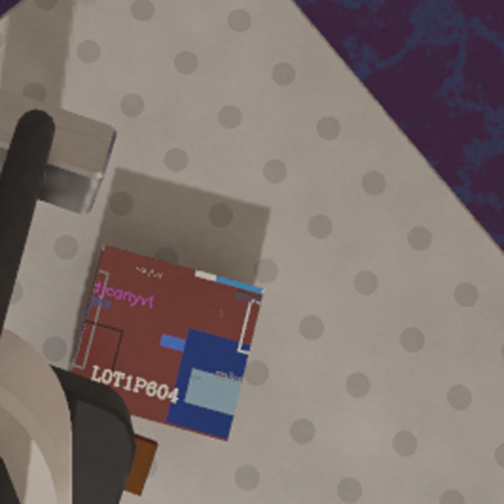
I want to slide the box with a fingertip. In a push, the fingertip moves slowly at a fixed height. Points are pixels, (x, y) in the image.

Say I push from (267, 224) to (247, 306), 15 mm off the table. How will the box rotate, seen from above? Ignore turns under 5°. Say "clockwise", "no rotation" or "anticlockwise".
clockwise
